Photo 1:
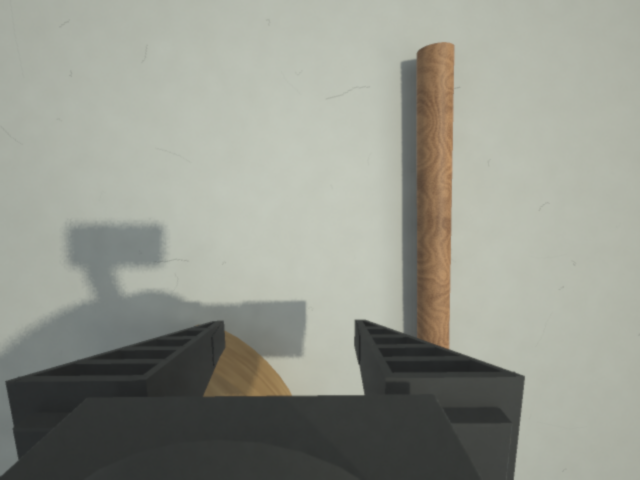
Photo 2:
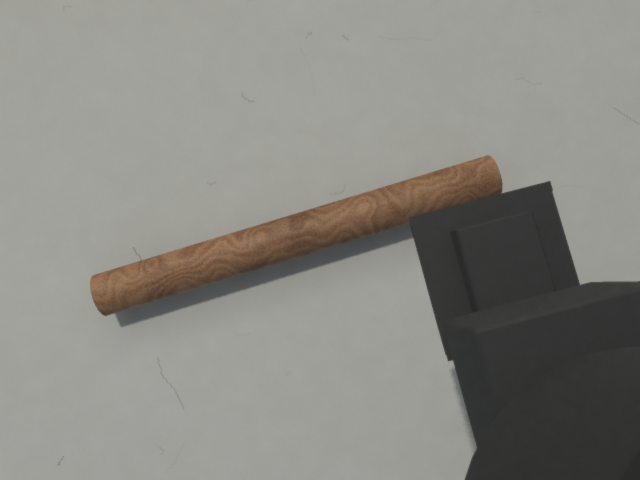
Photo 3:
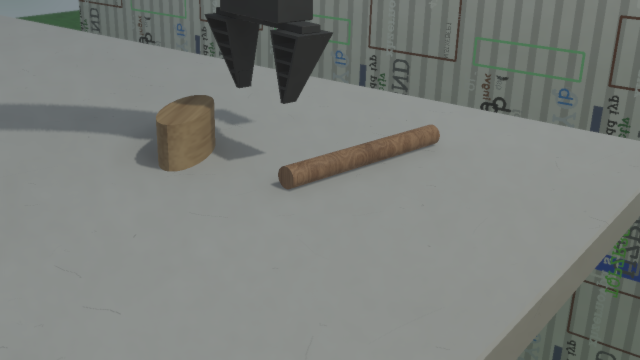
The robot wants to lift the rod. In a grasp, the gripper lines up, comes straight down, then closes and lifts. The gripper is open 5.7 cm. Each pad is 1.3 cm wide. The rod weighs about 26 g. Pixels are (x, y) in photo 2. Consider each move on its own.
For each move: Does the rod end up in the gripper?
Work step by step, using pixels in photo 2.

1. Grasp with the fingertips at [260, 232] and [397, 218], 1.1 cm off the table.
Way in: a finger hits the rod at [258, 244].
Answer: No.

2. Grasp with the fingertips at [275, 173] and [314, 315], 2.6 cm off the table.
Way in: clear.
Between the pads: nothing. They close 0.8 cm short of it.
Answer: No.
